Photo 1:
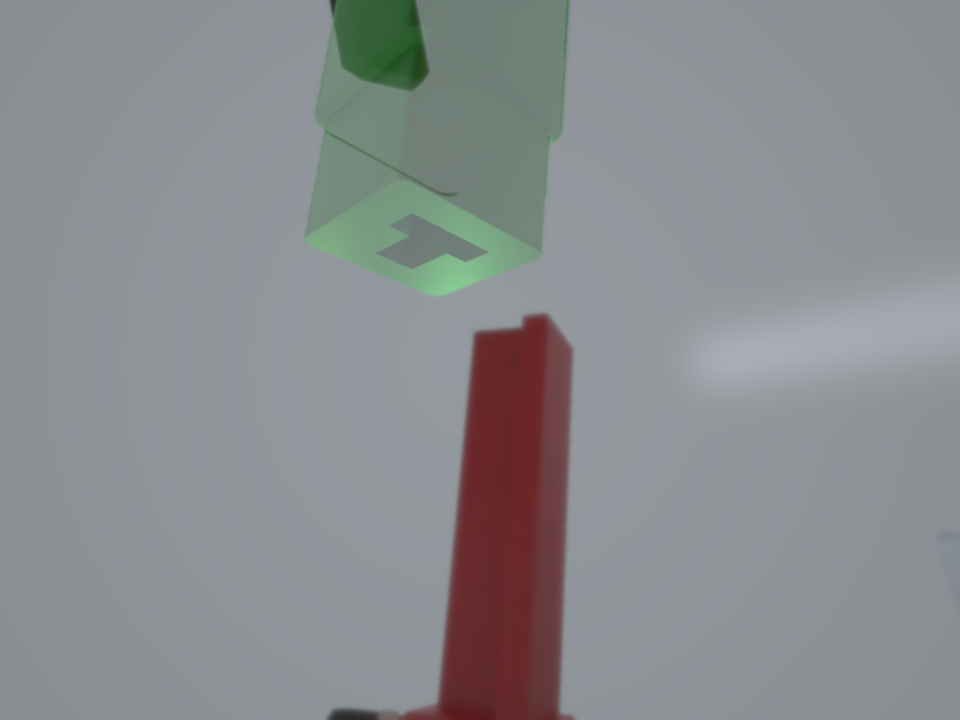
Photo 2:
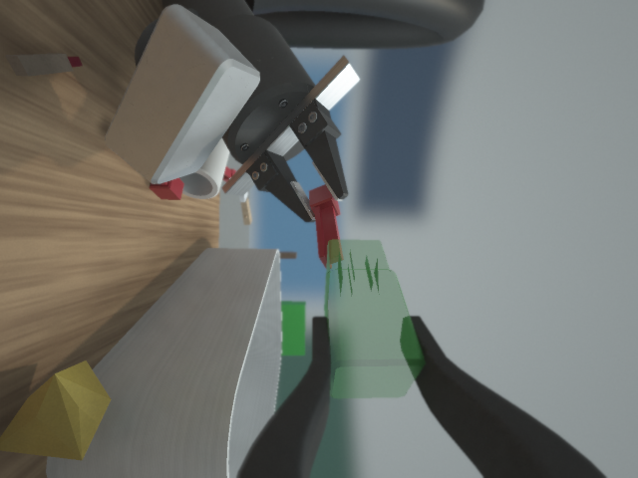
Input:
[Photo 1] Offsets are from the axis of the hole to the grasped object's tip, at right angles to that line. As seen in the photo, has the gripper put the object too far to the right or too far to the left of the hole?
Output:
It has put it too far to the right.

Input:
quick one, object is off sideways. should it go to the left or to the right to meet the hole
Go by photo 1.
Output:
to the left

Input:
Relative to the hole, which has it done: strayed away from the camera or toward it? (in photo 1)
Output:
away

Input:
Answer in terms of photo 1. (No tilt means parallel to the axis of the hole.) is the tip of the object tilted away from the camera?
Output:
yes

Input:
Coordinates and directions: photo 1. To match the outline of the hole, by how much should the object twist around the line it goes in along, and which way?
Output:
Anticlockwise, 24°.

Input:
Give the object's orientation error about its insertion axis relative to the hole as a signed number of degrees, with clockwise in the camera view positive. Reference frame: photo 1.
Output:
24°

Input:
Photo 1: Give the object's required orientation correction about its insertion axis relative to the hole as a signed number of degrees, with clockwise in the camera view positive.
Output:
-24°
